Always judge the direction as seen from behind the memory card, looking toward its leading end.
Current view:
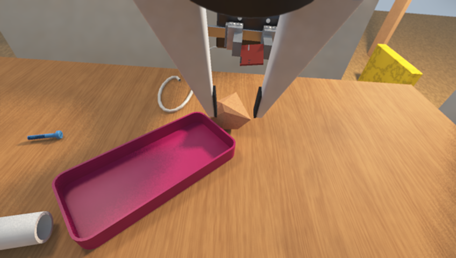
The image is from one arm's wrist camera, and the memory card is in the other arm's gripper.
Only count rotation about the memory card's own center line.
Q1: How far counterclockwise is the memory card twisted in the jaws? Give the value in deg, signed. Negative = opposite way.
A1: -11
